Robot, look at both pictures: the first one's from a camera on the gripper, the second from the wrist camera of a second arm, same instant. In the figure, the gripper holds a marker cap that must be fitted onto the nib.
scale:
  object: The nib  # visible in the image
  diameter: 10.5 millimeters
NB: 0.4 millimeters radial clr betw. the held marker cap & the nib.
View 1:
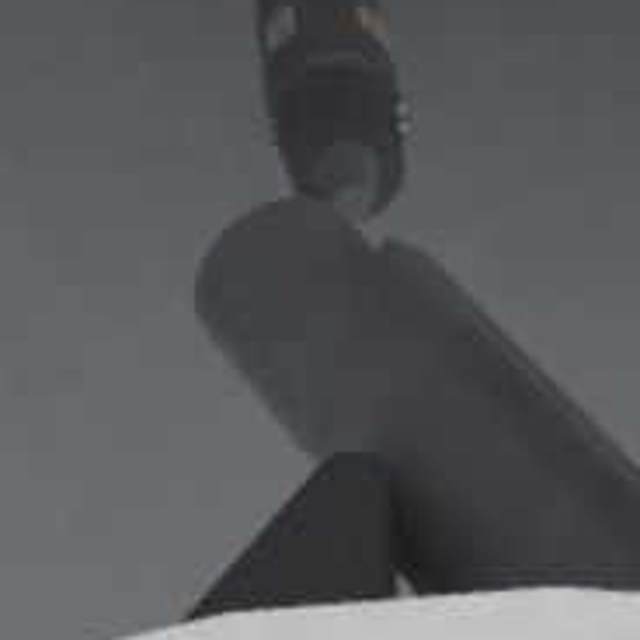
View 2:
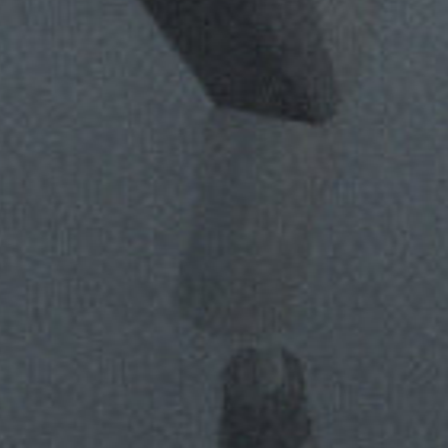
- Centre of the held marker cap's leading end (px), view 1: (276, 275)
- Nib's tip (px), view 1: (353, 203)
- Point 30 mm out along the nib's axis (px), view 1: (387, 377)
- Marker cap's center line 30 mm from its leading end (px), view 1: (469, 495)
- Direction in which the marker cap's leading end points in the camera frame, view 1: [-0.50, -0.45, 0.74]
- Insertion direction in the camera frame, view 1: [-0.15, -0.40, 0.91]
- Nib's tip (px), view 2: (260, 337)
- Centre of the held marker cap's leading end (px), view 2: (231, 308)
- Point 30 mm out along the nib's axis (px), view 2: (249, 158)
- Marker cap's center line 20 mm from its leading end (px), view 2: (272, 152)
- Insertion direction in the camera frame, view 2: [-0.05, 0.61, 0.79]
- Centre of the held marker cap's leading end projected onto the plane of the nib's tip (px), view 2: (237, 380)
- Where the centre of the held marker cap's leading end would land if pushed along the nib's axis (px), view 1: (269, 207)
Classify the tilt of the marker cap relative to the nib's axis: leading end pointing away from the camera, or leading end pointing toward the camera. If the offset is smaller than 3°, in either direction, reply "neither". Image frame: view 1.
Toward
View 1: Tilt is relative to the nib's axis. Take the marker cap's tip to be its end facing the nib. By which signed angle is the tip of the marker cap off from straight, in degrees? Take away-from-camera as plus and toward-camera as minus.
-10°
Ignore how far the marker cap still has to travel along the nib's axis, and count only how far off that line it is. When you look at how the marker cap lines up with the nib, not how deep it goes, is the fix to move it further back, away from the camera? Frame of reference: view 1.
Yes
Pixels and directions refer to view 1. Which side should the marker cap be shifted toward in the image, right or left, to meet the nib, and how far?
Right, 7 mm
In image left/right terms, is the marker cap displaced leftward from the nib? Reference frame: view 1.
Yes
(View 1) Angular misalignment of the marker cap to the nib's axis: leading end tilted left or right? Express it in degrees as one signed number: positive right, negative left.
-21
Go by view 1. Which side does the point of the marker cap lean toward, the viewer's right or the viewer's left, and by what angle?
The viewer's left, 21°
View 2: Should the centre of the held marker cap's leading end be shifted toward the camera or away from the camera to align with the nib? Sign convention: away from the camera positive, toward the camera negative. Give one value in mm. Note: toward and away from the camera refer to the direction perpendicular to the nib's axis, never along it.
6
